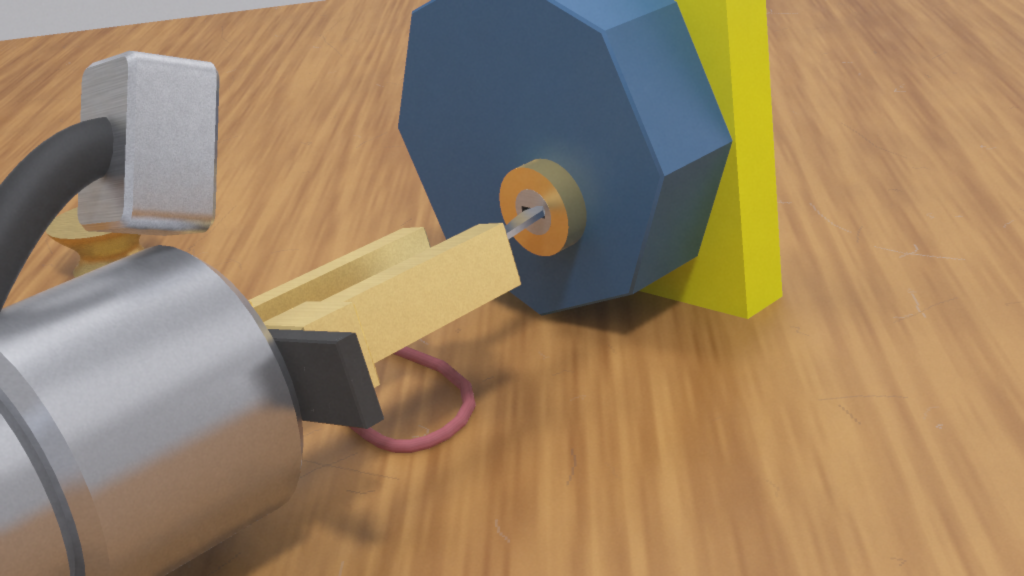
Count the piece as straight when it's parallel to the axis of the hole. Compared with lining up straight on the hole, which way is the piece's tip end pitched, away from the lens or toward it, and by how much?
Toward the lens, 4°

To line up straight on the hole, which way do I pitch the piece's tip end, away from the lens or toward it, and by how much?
Away from the lens, 4°

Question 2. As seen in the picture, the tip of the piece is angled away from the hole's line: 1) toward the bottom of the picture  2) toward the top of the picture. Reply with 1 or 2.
2

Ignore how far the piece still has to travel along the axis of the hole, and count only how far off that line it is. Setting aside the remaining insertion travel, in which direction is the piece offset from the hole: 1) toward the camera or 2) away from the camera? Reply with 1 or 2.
1

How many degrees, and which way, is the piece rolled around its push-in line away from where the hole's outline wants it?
12° counterclockwise.

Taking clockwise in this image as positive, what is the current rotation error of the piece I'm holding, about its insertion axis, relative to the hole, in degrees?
-12°
